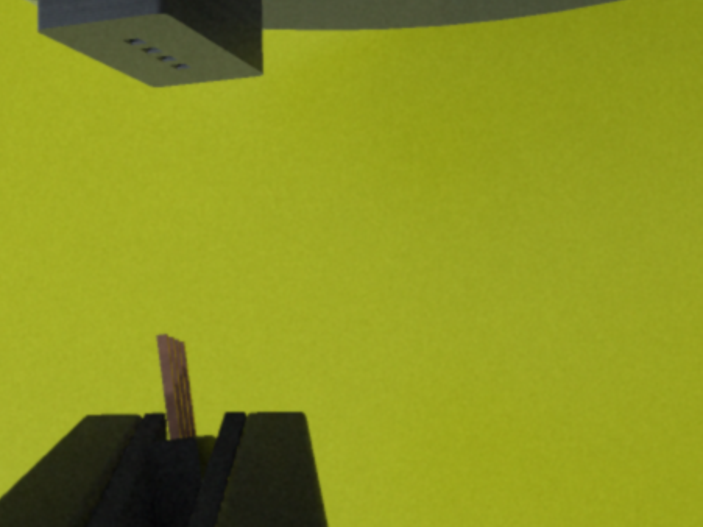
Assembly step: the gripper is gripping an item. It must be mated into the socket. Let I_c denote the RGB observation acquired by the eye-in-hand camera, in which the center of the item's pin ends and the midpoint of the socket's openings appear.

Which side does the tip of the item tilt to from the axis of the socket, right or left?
Left
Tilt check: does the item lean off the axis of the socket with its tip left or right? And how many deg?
7° left
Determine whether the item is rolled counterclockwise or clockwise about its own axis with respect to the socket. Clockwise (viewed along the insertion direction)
Clockwise
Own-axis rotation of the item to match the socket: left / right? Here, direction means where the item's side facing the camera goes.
Left
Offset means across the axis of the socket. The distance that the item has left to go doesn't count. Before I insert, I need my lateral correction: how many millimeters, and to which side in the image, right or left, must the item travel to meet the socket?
0.7 mm, left
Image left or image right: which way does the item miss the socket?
Image right
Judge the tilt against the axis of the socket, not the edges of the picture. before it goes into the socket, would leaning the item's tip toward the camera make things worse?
no
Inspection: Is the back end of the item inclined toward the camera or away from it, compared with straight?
The back end is inclined 4° toward the camera.
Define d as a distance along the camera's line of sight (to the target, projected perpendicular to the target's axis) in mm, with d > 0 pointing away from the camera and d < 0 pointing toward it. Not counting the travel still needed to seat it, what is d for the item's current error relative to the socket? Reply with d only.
-2.0
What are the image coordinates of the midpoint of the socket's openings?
(158,54)
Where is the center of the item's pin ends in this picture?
(171,338)
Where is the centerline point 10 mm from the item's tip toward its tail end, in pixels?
(187,467)
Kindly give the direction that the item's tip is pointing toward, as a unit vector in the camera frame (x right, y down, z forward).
[-0.14, -0.99, 0.09]
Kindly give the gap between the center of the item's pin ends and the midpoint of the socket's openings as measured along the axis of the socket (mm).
22.7
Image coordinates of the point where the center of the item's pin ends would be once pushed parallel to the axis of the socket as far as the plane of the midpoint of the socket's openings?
(167,47)
